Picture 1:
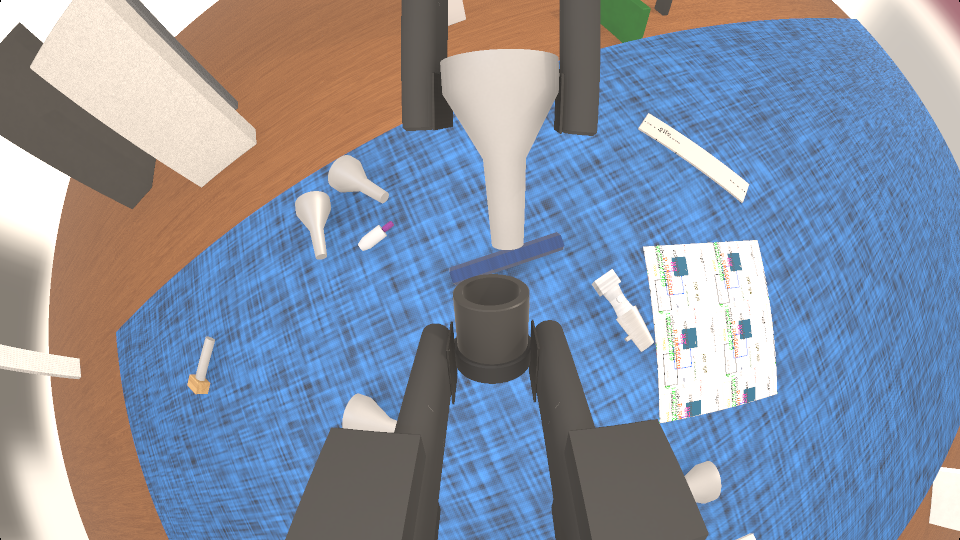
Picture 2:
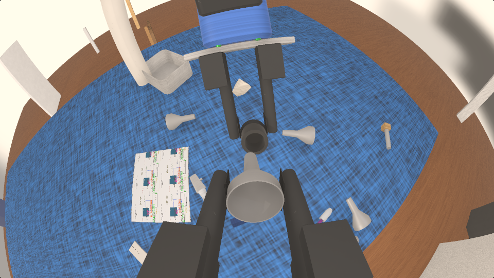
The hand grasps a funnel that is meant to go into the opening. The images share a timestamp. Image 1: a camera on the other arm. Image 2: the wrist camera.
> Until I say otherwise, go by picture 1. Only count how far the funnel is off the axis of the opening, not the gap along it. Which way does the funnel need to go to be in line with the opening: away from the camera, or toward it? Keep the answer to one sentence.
It needs to go toward the camera.
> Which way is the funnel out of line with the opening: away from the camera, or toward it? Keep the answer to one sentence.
It is out of line away from the camera.
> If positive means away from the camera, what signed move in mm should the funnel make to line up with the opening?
-7.8 mm
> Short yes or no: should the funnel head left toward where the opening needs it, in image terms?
Yes
